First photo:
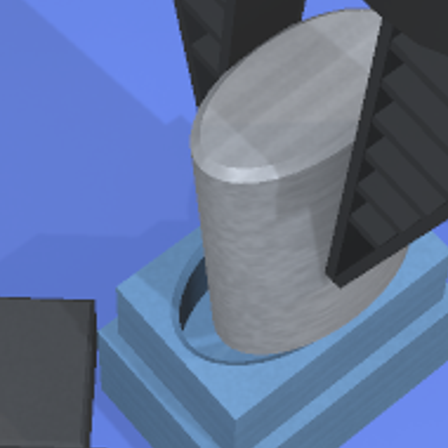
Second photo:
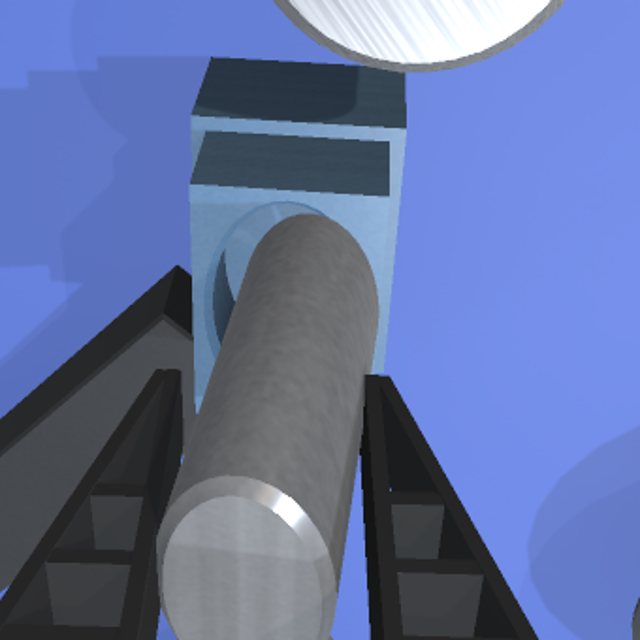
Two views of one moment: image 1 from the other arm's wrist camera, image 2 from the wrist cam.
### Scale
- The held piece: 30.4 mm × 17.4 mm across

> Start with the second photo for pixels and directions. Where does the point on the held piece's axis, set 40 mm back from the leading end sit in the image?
(247, 574)
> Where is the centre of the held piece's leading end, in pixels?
(310, 308)
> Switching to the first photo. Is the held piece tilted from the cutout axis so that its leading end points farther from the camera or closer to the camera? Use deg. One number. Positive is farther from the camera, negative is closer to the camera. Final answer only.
-2
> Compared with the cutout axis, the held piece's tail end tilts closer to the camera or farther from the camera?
farther
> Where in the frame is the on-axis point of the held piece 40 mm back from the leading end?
(303, 101)
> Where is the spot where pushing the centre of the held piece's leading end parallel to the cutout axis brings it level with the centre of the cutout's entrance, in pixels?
(313, 278)
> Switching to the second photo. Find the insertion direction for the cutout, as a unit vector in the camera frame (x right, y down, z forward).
[0.09, -0.52, 0.85]
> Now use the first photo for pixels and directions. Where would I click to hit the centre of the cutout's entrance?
(285, 269)
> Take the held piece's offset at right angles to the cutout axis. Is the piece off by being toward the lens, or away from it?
Toward the lens, 1 mm.
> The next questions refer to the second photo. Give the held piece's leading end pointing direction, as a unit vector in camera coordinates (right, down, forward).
[0.17, -0.53, 0.83]
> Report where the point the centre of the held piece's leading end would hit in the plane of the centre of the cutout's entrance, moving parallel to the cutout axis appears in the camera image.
(311, 303)
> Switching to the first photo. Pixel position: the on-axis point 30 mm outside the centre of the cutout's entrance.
(295, 153)
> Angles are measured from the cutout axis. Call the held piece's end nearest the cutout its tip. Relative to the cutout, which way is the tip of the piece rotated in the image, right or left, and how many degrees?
Right, 4 degrees
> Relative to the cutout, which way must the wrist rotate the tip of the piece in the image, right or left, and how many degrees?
Left, 4 degrees
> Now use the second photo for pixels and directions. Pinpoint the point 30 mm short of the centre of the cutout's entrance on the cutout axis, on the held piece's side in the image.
(260, 493)
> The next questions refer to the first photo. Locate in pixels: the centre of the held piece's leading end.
(313, 275)
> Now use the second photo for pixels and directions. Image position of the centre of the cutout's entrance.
(285, 313)
